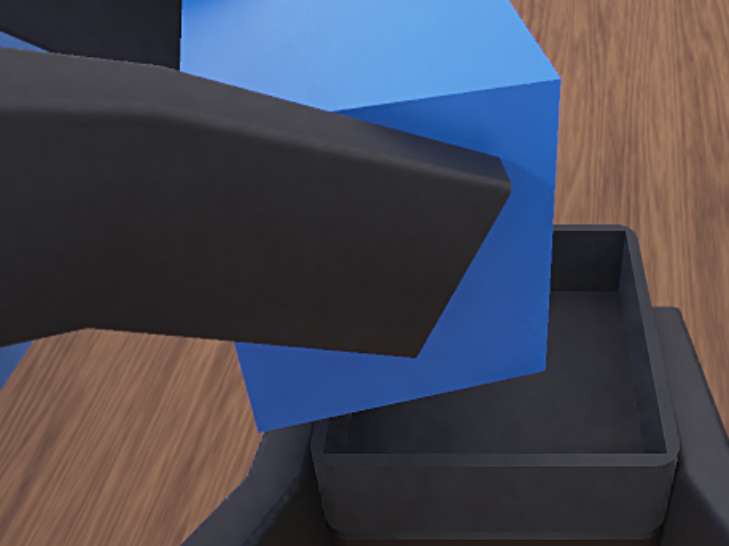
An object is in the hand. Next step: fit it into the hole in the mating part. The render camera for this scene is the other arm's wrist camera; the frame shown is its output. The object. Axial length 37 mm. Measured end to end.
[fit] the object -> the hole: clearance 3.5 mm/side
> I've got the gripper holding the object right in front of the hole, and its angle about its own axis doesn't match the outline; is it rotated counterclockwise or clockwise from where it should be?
It's rotated 15° counterclockwise from where it should be.

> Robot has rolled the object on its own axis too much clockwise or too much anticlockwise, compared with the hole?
anticlockwise

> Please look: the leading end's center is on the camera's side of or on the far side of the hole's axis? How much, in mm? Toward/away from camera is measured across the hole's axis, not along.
camera's side, 1.2 mm

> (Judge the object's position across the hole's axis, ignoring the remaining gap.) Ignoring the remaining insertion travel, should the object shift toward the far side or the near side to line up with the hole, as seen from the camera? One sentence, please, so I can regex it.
It should shift toward the far side.

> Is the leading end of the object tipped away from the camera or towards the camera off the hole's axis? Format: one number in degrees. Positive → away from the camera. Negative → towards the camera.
0
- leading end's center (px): (382, 301)
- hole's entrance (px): (495, 327)
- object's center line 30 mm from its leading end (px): (359, 87)
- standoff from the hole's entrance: 7.1 mm
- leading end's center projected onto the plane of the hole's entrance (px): (387, 341)
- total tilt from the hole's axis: 0°
